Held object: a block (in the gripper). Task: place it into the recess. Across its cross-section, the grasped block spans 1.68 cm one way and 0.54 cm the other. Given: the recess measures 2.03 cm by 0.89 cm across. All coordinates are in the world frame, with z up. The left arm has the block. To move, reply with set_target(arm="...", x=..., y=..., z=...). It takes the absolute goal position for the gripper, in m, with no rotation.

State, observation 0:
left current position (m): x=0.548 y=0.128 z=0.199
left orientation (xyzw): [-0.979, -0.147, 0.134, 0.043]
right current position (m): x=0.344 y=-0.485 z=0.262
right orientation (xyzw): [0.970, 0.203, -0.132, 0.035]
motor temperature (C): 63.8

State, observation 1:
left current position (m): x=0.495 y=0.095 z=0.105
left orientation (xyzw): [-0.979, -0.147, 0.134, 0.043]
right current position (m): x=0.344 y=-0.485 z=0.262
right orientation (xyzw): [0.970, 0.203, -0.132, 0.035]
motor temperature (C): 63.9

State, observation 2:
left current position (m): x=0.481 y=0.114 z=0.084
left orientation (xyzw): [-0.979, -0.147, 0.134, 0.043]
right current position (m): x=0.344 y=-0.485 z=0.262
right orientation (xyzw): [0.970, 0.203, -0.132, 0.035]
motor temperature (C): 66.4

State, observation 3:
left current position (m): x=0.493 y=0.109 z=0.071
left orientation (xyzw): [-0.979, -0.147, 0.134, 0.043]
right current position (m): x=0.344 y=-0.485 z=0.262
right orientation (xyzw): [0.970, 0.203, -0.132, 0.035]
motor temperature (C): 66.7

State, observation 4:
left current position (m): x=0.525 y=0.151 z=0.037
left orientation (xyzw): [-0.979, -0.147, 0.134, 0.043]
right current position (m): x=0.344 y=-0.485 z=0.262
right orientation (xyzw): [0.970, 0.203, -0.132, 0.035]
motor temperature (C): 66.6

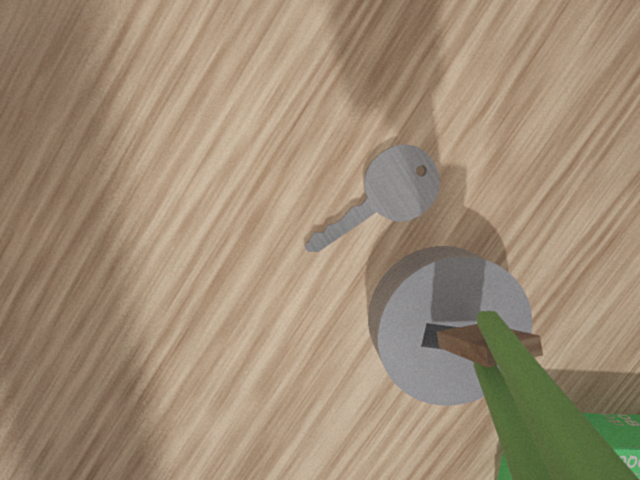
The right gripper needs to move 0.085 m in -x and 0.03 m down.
set_target(arm="right", x=0.259, y=-0.485, z=0.232)

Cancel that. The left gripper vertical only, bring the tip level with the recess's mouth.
set_target(arm="left", x=0.525, y=0.151, z=0.032)
